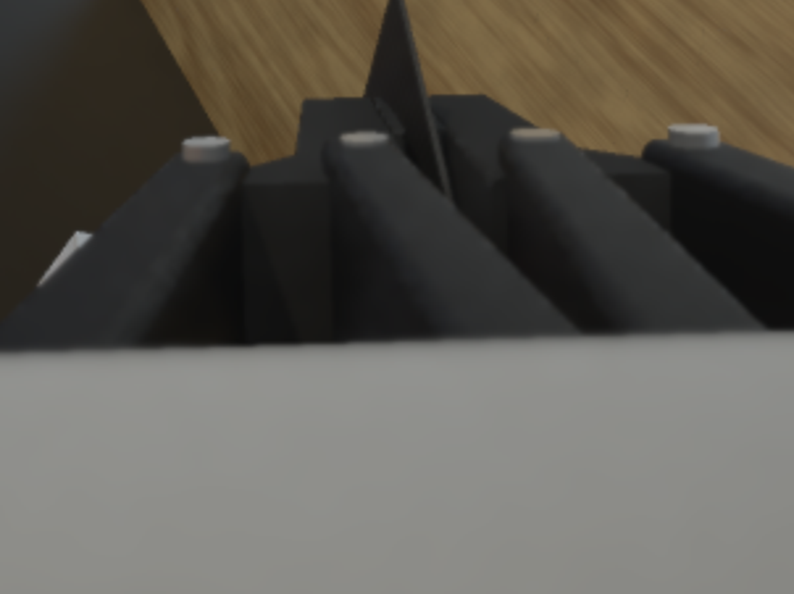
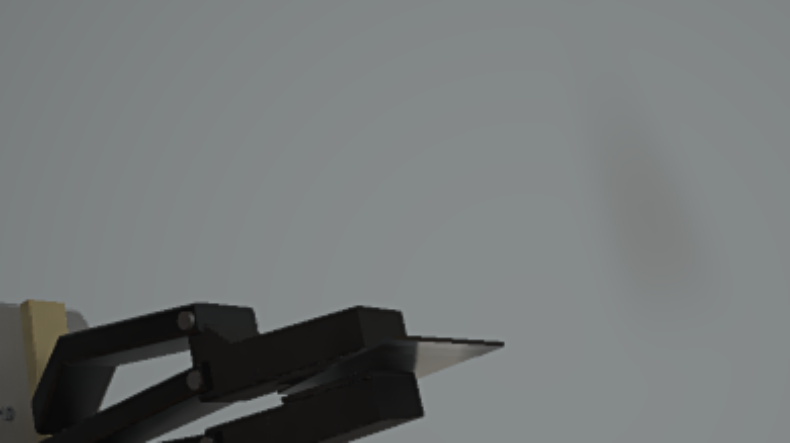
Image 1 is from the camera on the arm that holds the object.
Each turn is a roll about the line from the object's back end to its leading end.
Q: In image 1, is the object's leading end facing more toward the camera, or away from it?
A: Away

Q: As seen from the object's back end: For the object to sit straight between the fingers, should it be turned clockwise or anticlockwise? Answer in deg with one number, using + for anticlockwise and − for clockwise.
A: -8

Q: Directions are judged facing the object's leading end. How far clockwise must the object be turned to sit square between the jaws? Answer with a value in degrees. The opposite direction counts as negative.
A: -8

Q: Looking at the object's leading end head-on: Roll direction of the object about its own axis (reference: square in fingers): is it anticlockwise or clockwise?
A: Clockwise
